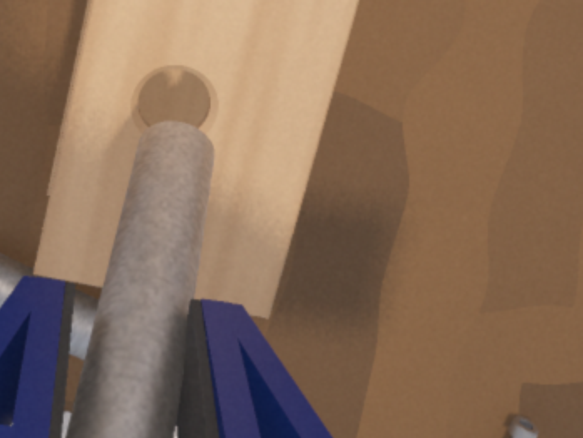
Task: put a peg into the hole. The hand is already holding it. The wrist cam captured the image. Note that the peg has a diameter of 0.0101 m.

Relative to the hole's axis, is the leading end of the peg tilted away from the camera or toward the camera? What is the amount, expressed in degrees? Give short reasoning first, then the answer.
Leading end at [176, 150]
30 mm back along its center line: [135, 360]
If it were straight, that would be at [194, 291]
The difference has a component of 76.2 px away from the camera
At about 8.77 px/mm, that's 76.2 / 8.77 = 8.7 mm
Its back end leans asin(8.7 / 30) = 17° that way, so its leading end points toward the camera
So: Toward, 17°
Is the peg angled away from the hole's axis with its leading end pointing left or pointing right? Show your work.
Leading end at [176, 150]
30 mm back along its center line: [135, 360]
If it were straight, that would be at [194, 291]
The difference has a component of 69.7 px left
At about 10.0 px/mm, that's 69.7 / 10.0 = 7.0 mm
Its back end leans asin(7.0 / 30) = 13° that way, so its leading end points right
So: Right
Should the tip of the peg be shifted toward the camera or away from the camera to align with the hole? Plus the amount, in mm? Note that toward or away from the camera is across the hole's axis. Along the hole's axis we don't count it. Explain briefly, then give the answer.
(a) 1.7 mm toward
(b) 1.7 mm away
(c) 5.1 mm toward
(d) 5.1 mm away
Leading end at [176, 150], hole at [174, 106]
Gap along the axis ≈ 10.0 mm
Pushed straight in, it lands at [172, 117]
Its miss has a component of 11.1 px away from the camera
Scale that way ≈ 6.54 px/mm
Offset = 11.1 / 6.54 = 1.7 mm
So: a
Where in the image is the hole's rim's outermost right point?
[211, 101]
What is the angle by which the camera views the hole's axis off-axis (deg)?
24°
